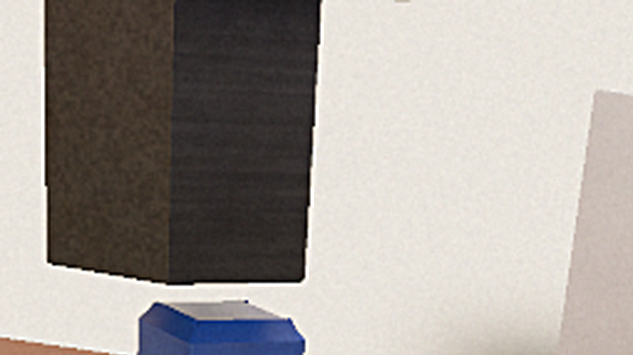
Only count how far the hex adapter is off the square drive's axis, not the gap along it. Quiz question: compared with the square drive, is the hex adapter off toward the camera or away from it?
Away from it
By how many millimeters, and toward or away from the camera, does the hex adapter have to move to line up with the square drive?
3 mm toward the camera.
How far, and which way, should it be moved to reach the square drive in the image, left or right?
4 mm right
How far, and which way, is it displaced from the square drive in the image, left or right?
4 mm left
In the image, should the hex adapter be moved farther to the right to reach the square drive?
Yes
